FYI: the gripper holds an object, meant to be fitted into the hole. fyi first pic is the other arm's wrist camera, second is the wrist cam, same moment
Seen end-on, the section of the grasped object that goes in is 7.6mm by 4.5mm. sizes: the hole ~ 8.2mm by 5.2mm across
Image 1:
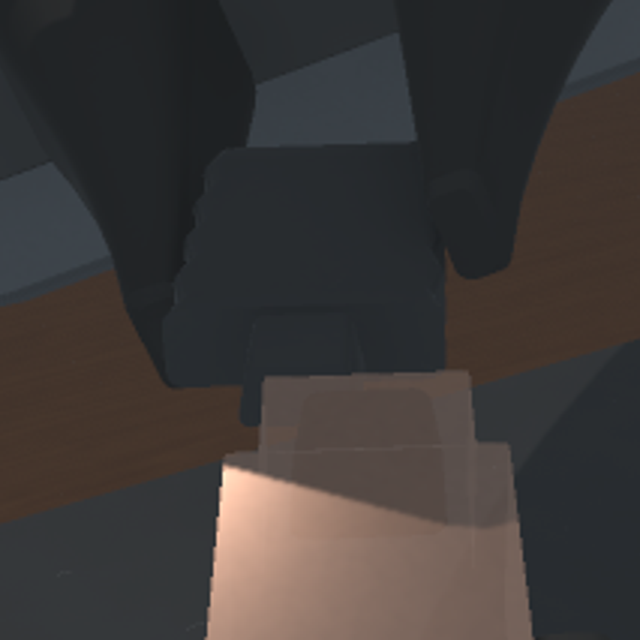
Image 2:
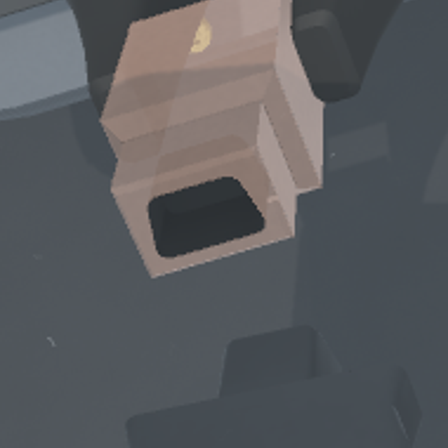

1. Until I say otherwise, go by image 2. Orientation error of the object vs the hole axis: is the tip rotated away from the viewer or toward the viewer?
toward
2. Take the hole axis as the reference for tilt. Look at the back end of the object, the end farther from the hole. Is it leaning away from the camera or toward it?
Away
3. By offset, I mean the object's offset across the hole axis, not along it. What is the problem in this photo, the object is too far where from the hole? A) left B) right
B
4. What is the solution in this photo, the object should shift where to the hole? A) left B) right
A
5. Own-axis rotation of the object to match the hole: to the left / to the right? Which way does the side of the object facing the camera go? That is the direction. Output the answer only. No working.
left
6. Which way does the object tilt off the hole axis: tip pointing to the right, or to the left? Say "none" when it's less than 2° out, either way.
none
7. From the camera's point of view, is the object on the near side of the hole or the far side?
The far side.
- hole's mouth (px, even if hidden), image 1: [367, 428]
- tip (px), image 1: [297, 395]
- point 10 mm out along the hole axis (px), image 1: [366, 309]
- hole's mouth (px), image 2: [202, 216]
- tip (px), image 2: [278, 356]
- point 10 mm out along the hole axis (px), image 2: [186, 316]
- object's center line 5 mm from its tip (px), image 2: [273, 421]
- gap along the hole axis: 9.2 mm
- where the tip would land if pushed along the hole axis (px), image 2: [284, 262]
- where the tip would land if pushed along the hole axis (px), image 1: [292, 510]
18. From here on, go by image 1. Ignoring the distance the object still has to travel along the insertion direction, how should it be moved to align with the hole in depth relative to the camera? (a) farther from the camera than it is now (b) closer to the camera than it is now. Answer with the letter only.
b
